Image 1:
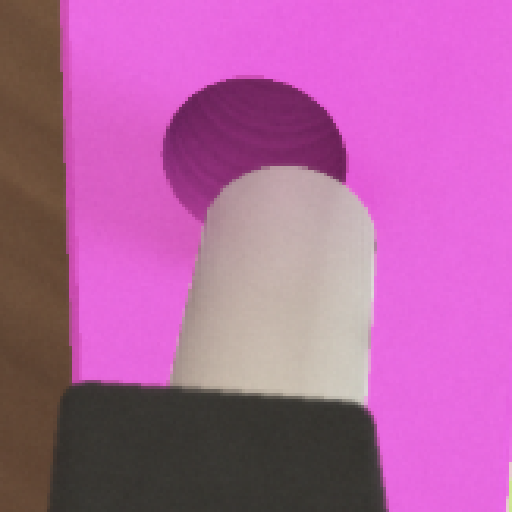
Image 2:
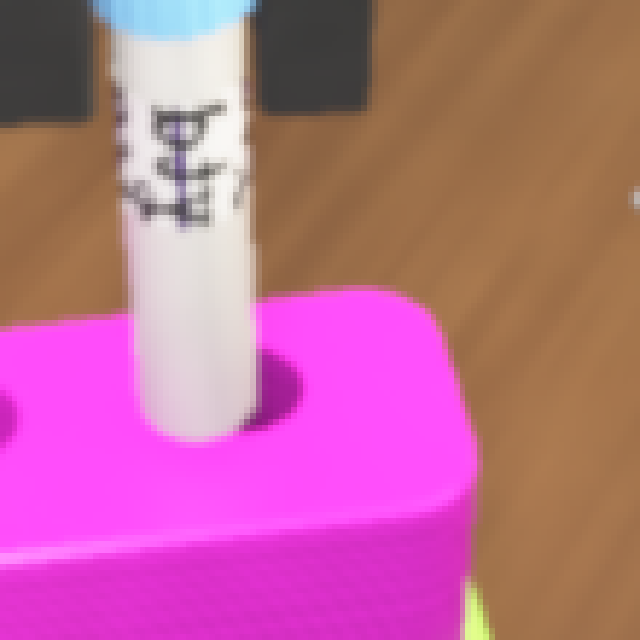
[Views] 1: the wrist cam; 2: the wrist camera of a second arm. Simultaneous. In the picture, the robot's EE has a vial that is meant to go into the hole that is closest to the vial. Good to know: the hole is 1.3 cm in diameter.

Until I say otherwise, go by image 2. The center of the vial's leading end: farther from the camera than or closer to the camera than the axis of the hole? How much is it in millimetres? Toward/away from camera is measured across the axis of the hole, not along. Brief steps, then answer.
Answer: Image 2: tip at (198, 402), hole at (242, 388)
Image 1: tip at (290, 234), hole at (254, 160)
Let g be the gap along the axis, d the offset away from image 2's camera, and s the offset to the right in image 2
s ≈ -4.6 mm
In image 2 it looks -1.4 mm out along the axis: 0.72 g + 0.69 d + 0.01 s = -1.4
In image 1 it looks 3.6 mm across the axis (right is positive): -1.0 d - 0.07 s = 3.6
Solving: g = 1.3 mm, d = -3.3 mm
=> 3.3 mm closer
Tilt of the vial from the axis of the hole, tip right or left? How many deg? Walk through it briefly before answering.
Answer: Tip at (198, 402)
30 mm back along its center line: (185, 179)
If it were straight, that would be at (190, 174)
The difference has a component of 5.2 px left
At about 10.55 px/mm, that's 5.2 / 10.55 = 0.5 mm
Its back end leans asin(0.5 / 30) = 1° that way, so its tip points right
=> 1° right
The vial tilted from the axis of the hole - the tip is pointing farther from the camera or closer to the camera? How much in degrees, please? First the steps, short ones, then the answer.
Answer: If it were straight, the vial would be seen about 46° from end-on
It's seen about 45° from end-on
Its back end leans 46 - 45 = 1° closer to the camera, so its tip points farther from the camera
=> 1° farther
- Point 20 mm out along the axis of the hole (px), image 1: (217, 316)
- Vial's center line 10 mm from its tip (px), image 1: (278, 314)
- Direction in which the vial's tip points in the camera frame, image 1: [0.13, -0.44, 0.89]
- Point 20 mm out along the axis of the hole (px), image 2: (239, 241)
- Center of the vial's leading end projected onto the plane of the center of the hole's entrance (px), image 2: (198, 412)
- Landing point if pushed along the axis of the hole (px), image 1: (292, 224)
